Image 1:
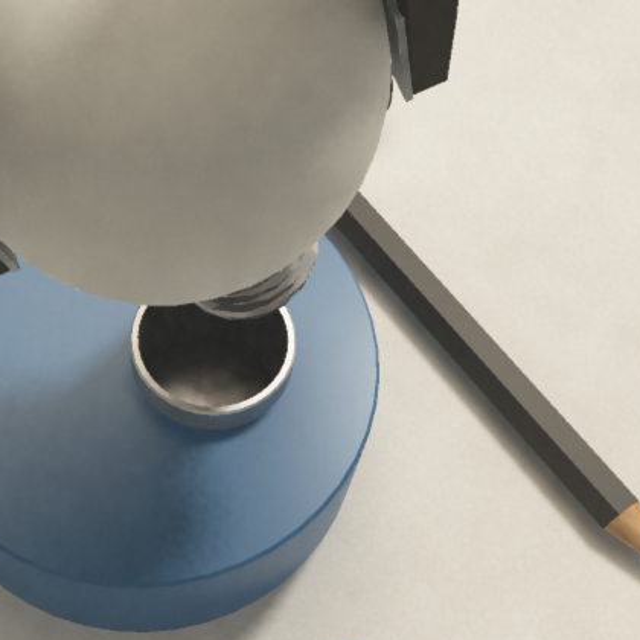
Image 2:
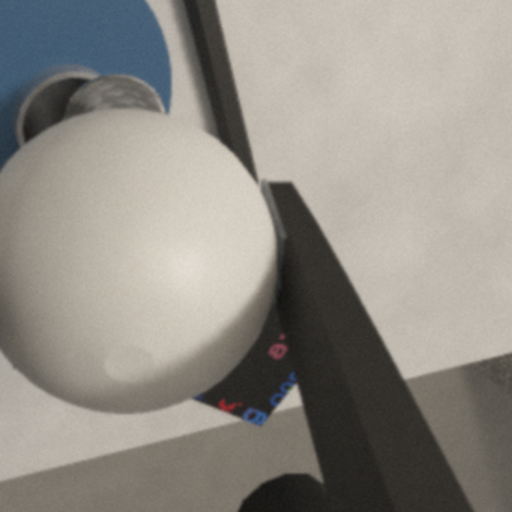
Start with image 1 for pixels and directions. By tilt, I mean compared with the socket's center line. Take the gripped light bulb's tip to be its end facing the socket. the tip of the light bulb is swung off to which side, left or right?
right

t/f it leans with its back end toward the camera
true

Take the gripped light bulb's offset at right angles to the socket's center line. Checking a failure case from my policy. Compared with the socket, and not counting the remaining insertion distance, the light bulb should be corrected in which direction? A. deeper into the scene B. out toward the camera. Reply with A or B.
B

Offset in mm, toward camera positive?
-9.2 mm

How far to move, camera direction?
9.2 mm toward the camera.

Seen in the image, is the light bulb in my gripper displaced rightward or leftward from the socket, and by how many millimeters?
Rightward, 3.9 mm

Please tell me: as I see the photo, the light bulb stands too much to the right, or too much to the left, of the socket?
Too much to the right

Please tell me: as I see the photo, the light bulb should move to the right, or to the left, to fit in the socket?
To the left
